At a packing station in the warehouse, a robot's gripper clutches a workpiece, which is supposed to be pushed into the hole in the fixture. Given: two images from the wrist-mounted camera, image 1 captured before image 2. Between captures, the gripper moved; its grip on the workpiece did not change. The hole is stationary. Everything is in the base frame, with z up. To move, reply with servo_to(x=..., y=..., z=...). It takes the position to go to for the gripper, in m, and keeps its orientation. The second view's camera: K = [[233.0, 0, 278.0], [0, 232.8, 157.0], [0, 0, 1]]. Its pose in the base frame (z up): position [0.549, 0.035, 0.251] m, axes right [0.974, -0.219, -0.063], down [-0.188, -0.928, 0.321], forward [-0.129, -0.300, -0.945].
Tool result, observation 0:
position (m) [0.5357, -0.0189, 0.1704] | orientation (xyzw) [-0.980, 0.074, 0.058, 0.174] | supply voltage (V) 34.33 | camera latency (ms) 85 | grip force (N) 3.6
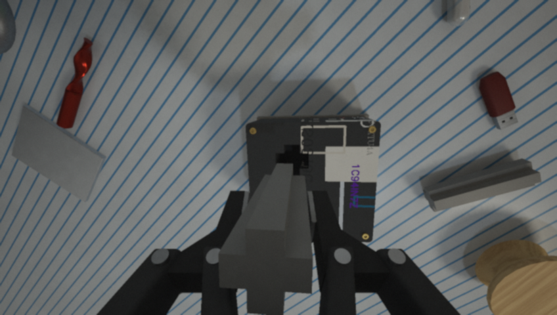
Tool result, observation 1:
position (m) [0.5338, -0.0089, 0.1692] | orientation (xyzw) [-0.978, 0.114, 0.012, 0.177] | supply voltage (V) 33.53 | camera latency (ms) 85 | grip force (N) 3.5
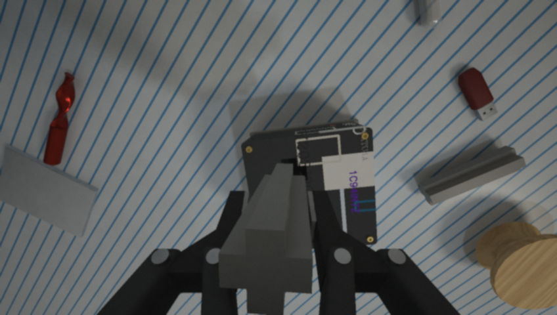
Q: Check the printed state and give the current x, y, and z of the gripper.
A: [0.5338, -0.0089, 0.1692]
